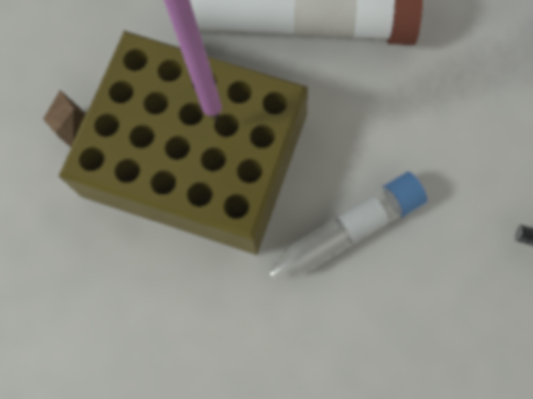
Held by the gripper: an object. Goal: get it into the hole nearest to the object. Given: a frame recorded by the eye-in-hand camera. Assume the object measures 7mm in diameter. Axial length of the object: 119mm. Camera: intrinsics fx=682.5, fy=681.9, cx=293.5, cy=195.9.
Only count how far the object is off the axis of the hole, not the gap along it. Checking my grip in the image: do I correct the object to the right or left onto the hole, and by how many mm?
Right, 3.3 mm
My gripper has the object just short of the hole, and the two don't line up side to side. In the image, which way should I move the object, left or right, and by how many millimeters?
Right, 3.3 mm
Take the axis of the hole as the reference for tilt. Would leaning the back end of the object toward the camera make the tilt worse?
No
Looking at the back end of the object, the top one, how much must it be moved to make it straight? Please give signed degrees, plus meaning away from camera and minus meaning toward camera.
-2°
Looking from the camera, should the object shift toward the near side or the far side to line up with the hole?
Far side
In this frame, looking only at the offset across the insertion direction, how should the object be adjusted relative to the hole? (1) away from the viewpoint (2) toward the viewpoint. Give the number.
1
